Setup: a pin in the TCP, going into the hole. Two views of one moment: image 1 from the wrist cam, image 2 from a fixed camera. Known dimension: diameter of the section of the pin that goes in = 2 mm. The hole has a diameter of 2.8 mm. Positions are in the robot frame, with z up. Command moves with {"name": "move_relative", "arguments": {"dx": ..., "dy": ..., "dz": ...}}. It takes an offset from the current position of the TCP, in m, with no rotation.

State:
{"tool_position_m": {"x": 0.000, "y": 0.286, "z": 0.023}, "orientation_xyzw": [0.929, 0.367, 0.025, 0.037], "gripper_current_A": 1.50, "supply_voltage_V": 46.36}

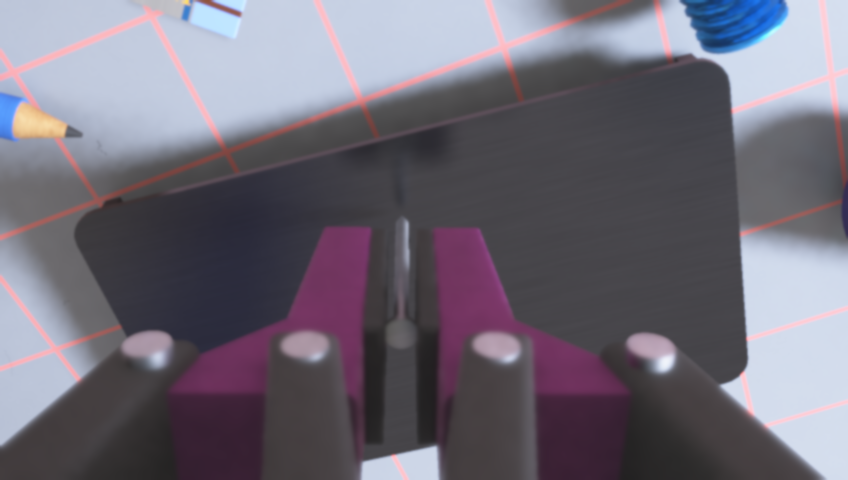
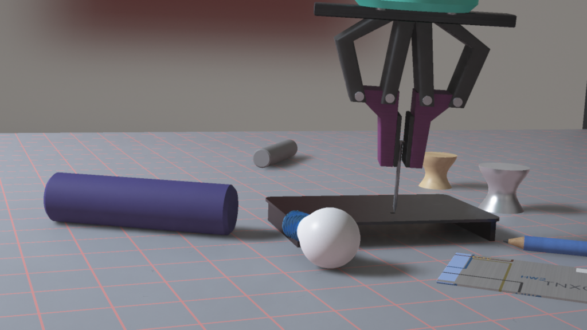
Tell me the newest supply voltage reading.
46.36 V
